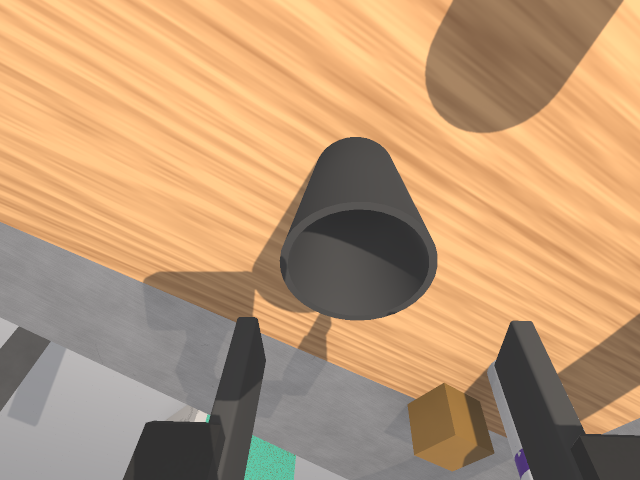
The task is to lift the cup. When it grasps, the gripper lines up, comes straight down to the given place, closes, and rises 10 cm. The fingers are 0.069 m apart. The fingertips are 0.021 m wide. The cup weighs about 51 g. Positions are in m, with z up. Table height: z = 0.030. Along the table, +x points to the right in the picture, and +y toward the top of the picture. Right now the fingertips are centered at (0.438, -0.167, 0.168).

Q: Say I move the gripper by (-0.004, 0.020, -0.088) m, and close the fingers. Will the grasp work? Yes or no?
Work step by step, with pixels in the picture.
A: Open fingertips: (282, 149) and (442, 147)
Their height above the table: 0.051 m
Way in: clear.
The fingers overlap it by 0.033 m from their tips.
They meet a corner or a slope.
That's too steep for friction to hold.
Answer: No

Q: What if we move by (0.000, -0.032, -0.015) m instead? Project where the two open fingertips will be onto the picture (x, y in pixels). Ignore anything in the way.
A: (276, 362) and (464, 365)

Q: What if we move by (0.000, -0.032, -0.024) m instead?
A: (279, 340) and (458, 343)

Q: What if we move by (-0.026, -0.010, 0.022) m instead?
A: (158, 425) and (416, 433)

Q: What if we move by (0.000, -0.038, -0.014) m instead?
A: (277, 373) and (461, 377)

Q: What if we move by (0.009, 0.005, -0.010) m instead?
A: (294, 303) and (525, 305)

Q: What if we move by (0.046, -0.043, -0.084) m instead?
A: (383, 266) and (519, 267)

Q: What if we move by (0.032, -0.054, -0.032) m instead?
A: (358, 361) and (520, 365)

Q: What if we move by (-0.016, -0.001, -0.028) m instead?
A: (231, 275) and (428, 277)
